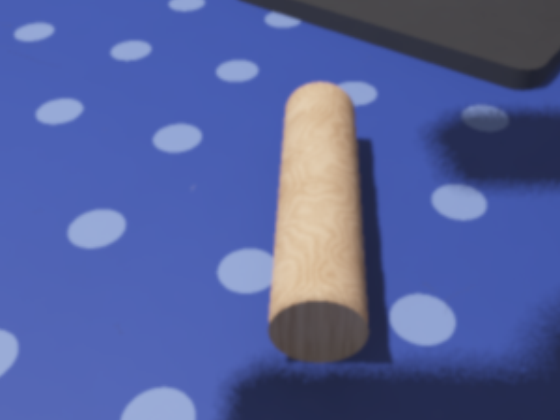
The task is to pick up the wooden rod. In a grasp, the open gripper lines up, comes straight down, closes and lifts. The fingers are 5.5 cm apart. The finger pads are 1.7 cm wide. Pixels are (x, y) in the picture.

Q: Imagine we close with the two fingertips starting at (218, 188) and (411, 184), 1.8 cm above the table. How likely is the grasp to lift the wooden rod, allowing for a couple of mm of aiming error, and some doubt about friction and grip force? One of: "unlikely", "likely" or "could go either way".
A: could go either way
